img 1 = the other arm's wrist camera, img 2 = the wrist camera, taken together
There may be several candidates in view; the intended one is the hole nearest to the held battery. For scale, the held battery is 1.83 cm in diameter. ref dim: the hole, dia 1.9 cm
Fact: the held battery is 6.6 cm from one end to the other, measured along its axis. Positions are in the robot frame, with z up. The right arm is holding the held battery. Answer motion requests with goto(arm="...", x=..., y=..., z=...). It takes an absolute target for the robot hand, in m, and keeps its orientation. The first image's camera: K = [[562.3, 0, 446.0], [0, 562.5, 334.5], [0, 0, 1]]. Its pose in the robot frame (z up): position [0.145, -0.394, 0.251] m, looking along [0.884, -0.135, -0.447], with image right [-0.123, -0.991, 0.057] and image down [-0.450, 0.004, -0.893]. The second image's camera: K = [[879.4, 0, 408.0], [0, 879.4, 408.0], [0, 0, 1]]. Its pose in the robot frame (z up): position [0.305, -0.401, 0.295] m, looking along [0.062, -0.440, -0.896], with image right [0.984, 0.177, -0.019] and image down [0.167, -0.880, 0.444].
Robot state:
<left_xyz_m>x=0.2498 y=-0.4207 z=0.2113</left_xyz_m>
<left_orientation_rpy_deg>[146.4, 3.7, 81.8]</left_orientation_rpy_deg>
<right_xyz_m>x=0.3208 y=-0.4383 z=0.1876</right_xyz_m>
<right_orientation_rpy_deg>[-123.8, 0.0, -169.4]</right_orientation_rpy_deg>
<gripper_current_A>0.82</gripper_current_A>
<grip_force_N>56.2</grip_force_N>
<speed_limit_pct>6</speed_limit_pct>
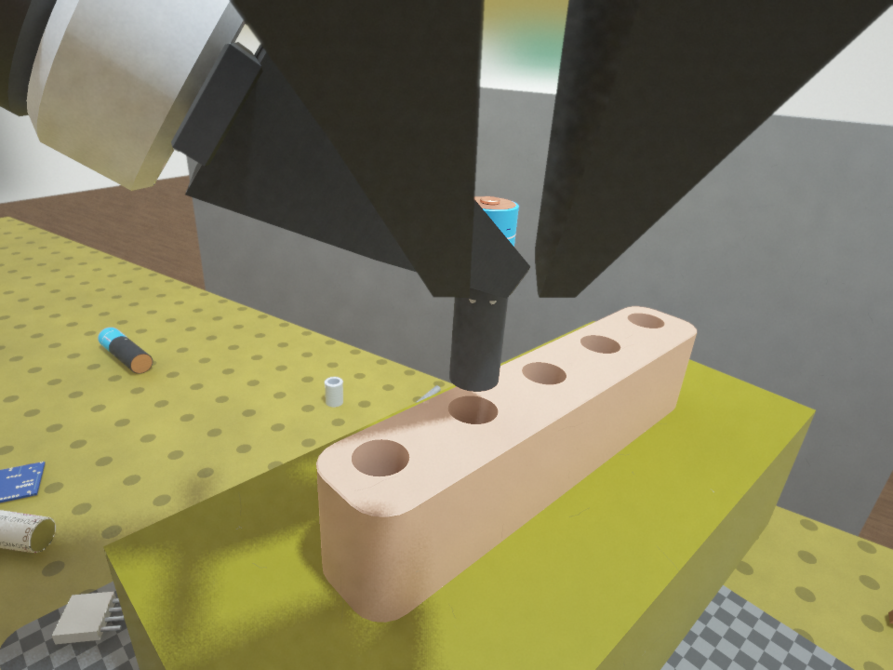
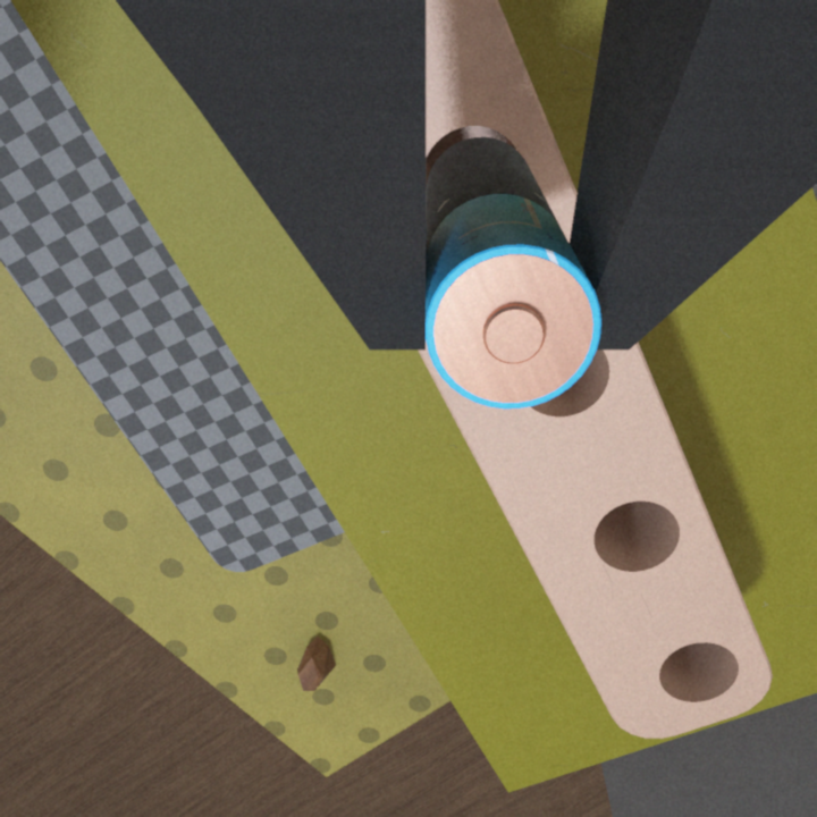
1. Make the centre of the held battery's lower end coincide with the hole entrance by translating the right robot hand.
goto(arm="right", x=0.3204, y=-0.4390, z=0.1744)
